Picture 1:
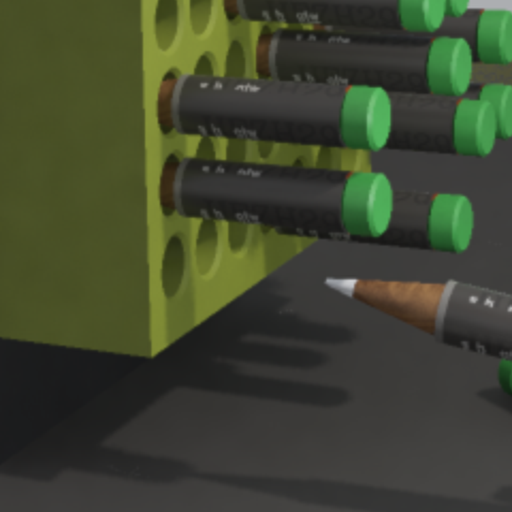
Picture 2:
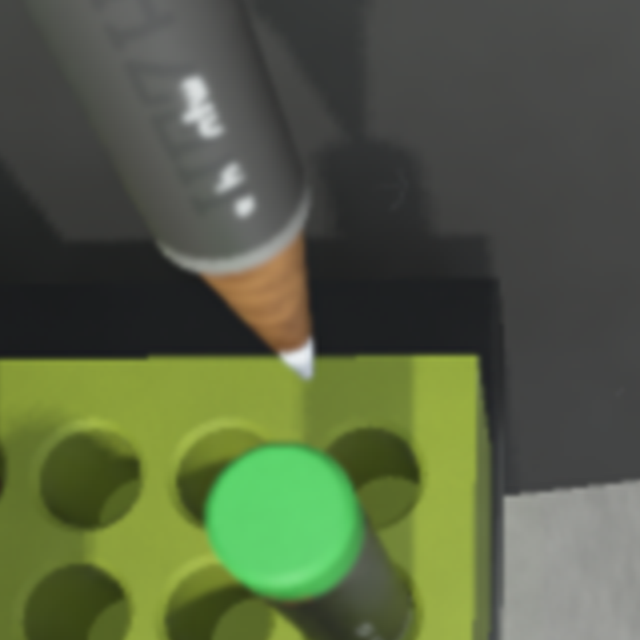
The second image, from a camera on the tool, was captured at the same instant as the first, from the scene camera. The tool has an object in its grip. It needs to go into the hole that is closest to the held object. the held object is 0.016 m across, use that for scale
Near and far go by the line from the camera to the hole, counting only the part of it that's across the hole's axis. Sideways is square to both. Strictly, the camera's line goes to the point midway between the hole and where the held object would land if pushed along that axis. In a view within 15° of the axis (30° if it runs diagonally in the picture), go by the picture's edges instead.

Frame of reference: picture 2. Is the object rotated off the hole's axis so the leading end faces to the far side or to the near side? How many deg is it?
9 degrees to the near side
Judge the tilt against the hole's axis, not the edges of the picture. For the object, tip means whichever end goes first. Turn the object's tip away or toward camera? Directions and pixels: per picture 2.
away
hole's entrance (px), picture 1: [176, 267]
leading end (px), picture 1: [326, 281]
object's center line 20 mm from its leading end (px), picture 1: [401, 300]
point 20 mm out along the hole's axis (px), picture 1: [245, 275]
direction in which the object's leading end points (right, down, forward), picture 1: [-0.90, -0.19, 0.40]
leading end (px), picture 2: [306, 372]
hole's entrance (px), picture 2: [366, 473]
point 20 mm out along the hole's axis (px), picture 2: [345, 430]
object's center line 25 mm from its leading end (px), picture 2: [248, 246]
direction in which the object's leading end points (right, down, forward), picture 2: [0.11, 0.41, 0.91]
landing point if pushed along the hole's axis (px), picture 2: [358, 475]
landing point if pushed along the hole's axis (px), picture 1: [178, 264]
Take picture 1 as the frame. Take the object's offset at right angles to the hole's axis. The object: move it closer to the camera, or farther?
Closer
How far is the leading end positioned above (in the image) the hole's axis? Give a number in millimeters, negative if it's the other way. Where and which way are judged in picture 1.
0.6
